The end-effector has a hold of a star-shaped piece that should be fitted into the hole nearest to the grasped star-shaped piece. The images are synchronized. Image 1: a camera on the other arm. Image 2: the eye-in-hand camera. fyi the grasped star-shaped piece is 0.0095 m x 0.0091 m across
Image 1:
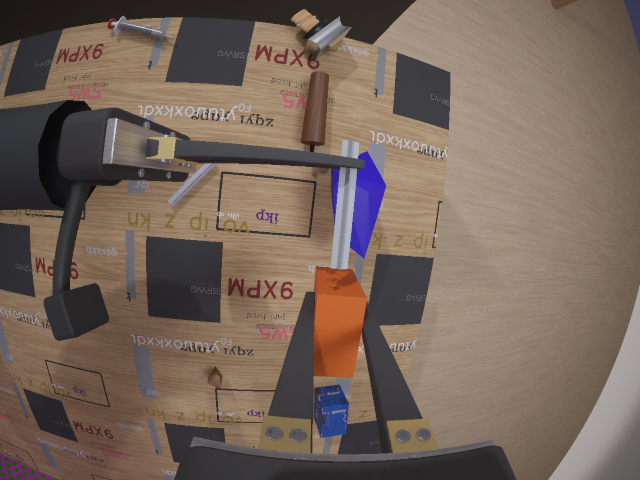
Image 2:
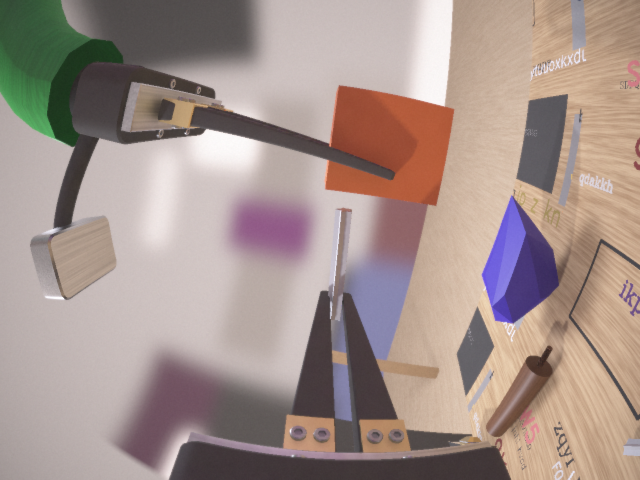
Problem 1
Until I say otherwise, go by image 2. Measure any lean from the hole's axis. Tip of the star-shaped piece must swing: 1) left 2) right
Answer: 2

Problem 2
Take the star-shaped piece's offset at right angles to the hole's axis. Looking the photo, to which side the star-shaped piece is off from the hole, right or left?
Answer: Left
